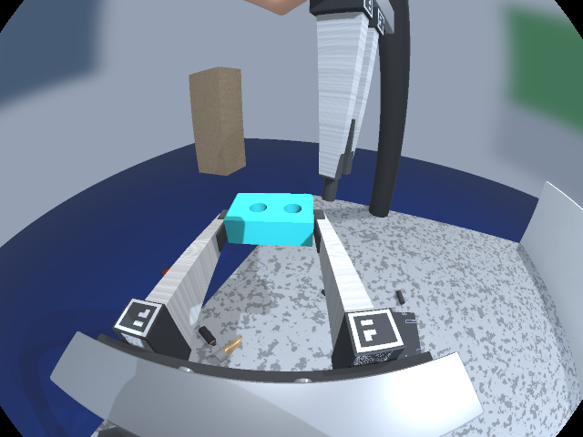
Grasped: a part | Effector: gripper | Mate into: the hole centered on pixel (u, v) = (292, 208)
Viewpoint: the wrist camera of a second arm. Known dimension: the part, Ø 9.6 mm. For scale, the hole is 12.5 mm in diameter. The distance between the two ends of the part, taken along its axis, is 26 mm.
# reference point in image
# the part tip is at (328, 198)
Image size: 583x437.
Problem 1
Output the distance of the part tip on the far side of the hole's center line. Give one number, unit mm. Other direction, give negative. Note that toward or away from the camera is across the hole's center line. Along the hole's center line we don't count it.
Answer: +10.4

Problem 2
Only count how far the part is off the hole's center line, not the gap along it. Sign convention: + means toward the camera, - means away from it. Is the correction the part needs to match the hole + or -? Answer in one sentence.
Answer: The correction is +.

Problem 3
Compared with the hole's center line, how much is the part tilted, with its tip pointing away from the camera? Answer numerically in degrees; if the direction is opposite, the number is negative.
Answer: -7

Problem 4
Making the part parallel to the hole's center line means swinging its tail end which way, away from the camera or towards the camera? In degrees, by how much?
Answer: towards, 7°

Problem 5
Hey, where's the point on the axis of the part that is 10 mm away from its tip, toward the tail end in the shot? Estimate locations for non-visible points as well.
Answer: (330, 185)

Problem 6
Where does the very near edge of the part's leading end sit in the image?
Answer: (328, 201)

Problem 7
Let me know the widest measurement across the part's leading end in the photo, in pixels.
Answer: 13 px

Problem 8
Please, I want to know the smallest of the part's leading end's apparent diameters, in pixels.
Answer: 5 px

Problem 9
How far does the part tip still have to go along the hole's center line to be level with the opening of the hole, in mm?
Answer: 3.2 mm

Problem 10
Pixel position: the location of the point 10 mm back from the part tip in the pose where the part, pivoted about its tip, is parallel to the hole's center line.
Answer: (329, 186)

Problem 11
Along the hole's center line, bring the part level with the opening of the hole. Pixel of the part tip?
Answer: (328, 202)
